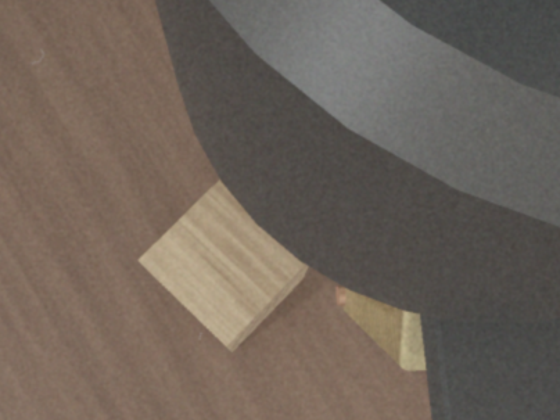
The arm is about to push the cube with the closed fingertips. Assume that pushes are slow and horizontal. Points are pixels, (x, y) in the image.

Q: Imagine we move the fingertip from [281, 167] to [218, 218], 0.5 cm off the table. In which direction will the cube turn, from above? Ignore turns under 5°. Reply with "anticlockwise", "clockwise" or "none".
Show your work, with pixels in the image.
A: In the image, it goes mostly left.
The center of mass is at [228, 270]. Projected to the push's height, it's at [230, 278].
The push's line passes above the center of mass.
Pushing left, above the center of mass, turns it counterclockwise.
Answer: anticlockwise
